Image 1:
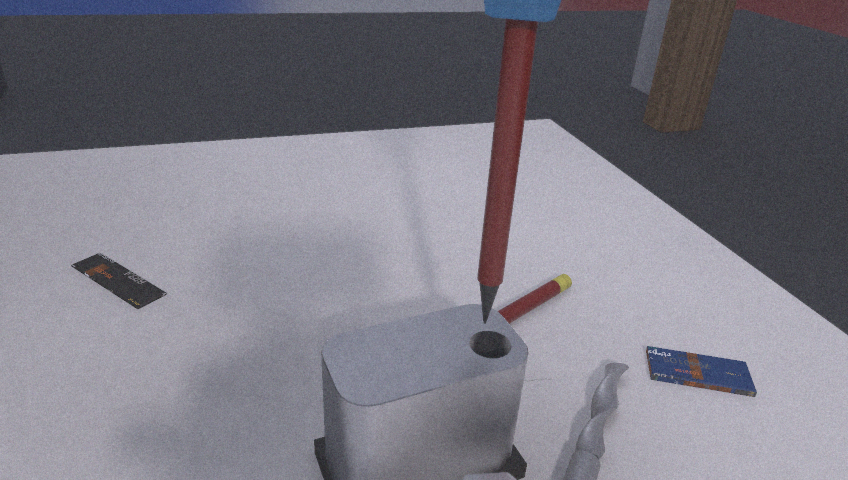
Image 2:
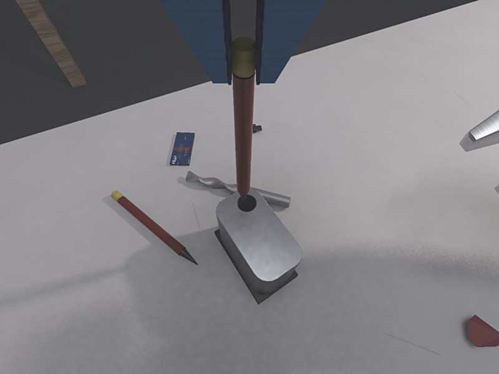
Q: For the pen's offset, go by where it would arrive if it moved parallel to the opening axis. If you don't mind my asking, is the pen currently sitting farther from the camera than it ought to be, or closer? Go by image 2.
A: closer
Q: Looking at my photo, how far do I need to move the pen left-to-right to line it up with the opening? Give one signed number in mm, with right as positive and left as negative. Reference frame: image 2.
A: +2.6 mm
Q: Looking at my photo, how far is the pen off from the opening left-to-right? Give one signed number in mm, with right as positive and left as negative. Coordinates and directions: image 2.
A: -2.6 mm
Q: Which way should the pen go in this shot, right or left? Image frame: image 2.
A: It should go right.
